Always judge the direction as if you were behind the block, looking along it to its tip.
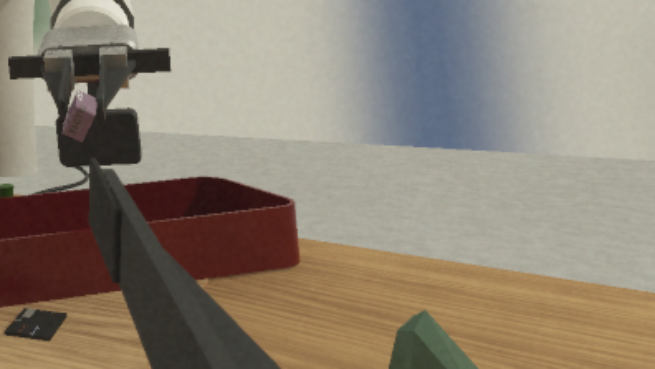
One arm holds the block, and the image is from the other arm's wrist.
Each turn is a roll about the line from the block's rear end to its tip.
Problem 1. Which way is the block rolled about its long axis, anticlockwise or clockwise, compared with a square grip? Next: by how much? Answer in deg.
29° anticlockwise
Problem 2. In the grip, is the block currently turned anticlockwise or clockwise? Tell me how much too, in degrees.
29° anticlockwise
